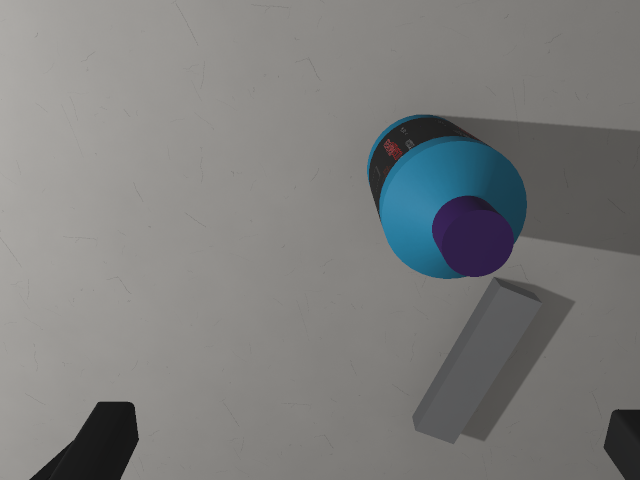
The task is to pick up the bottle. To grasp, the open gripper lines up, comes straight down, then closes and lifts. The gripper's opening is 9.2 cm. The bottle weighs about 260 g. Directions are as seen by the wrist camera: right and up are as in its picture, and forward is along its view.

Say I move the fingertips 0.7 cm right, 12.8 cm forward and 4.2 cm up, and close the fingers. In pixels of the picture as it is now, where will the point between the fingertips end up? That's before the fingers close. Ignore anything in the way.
(359, 227)

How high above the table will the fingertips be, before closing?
11.1 cm

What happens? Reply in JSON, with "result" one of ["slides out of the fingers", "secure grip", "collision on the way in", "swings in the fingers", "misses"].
{"result": "collision on the way in"}
